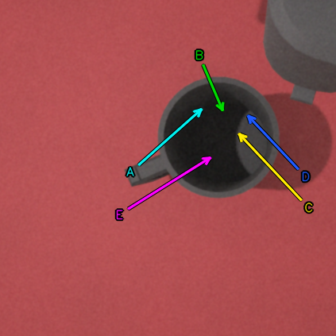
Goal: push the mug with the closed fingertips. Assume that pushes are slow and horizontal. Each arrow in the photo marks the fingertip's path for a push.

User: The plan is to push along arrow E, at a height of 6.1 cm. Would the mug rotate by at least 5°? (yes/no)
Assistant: yes
